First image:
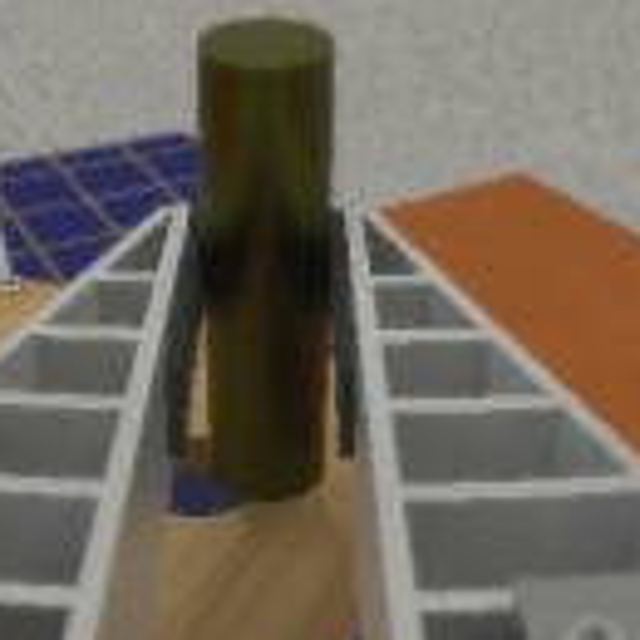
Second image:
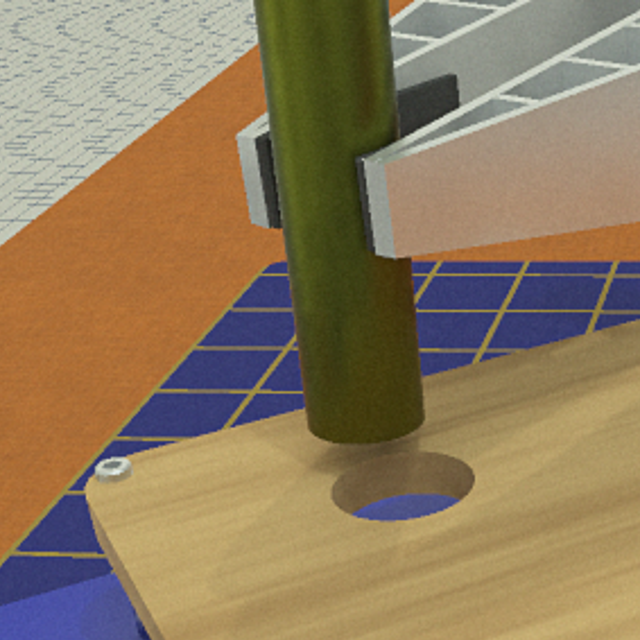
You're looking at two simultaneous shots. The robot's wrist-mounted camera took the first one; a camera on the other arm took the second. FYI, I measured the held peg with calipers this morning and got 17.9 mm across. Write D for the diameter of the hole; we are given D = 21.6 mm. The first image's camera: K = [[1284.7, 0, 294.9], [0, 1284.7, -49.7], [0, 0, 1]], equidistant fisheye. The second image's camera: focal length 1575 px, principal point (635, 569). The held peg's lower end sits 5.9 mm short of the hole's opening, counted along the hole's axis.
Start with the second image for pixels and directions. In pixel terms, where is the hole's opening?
(403, 484)
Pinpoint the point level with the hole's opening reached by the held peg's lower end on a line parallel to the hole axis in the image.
(371, 454)
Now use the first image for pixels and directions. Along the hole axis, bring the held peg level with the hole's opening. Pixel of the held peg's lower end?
(268, 493)
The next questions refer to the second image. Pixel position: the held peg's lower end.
(366, 420)
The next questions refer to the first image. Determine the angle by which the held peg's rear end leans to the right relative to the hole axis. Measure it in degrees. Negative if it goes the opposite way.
-0.2
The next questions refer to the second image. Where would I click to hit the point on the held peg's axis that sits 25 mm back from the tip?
(349, 263)
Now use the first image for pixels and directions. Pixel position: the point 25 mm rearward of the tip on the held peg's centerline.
(267, 332)
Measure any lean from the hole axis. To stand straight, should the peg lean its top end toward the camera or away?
away
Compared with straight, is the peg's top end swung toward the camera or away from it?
The top end is swung toward the camera.
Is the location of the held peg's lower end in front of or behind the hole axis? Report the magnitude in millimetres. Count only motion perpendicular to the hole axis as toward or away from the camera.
5.3 mm in front
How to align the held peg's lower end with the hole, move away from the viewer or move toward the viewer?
Away
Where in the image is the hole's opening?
(198, 474)
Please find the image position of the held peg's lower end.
(268, 464)
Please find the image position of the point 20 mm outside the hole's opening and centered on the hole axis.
(194, 371)
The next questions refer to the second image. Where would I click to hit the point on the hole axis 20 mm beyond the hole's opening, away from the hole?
(385, 362)
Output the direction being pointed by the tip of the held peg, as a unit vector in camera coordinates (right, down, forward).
[0.02, 0.87, 0.49]
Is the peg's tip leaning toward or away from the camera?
It's leaning toward the camera.
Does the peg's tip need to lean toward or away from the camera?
It needs to lean away from the camera.
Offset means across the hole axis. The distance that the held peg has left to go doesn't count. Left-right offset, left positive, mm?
4.0 mm
